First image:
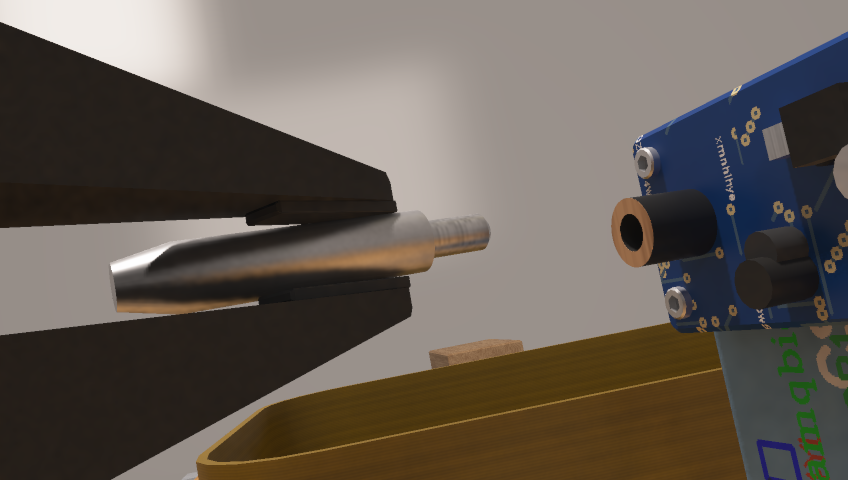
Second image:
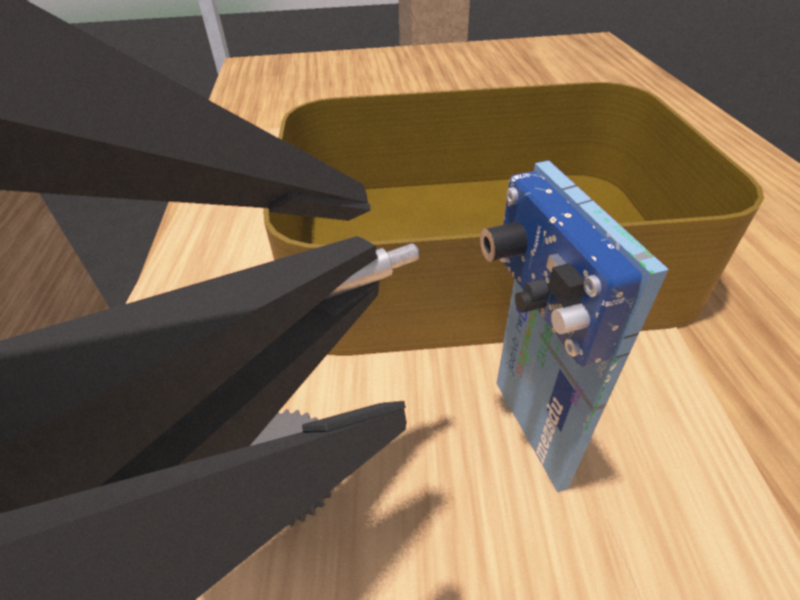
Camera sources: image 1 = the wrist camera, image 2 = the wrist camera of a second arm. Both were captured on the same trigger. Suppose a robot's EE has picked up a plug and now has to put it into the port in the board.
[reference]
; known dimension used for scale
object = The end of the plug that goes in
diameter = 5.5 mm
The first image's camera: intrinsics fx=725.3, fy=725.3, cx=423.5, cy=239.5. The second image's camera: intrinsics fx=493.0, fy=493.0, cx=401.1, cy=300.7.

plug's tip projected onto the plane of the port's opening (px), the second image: x=488, y=235
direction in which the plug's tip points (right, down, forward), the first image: [0.87, -0.13, 0.47]
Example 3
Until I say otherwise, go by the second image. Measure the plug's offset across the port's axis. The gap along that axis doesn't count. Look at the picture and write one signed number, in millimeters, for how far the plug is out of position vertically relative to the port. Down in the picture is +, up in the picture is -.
-3 mm
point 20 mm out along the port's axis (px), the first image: x=519, y=251
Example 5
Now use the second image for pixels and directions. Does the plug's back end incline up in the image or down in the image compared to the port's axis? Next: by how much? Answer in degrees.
down, 7°
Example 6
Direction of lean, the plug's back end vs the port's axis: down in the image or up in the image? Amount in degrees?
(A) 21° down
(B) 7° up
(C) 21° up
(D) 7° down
D
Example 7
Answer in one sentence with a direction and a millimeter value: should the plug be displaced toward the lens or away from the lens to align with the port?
It should be displaced 2 mm away from the lens.
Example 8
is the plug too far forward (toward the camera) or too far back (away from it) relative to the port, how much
too far forward, 2 mm
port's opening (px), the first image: x=631, y=232
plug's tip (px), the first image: x=483, y=231
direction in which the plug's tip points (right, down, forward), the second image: [0.89, -0.34, 0.30]
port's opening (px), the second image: x=487, y=245
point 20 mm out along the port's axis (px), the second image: x=431, y=257
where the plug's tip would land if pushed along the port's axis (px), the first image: x=626, y=209
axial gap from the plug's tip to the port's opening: 25 mm
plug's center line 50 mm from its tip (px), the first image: x=128, y=285
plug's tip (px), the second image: x=416, y=251
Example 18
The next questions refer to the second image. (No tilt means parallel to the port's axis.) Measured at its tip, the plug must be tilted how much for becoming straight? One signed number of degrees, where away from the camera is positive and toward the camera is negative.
-7°
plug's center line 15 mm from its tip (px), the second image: x=374, y=266
